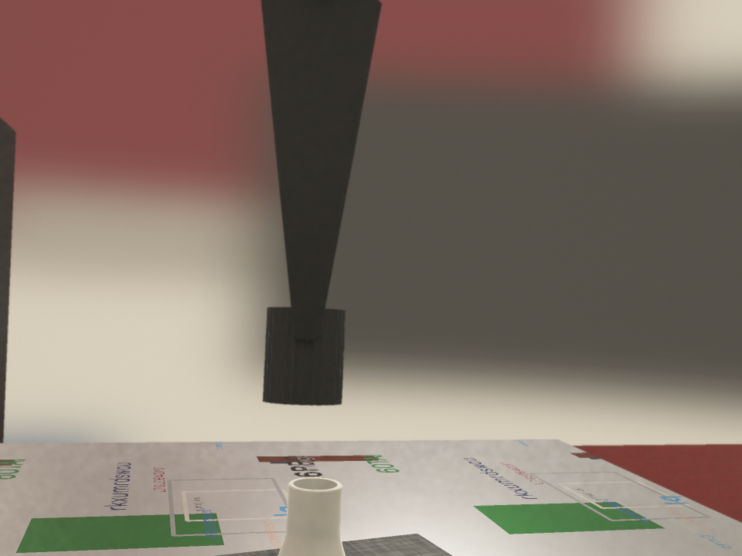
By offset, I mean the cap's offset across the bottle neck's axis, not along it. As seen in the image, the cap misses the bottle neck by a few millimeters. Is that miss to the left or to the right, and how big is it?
To the left, 5.0 mm
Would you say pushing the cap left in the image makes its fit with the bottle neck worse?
Yes
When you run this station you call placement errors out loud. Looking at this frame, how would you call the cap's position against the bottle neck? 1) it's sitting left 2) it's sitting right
1
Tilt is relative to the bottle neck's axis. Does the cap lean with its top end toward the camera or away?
away
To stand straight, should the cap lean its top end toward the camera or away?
toward
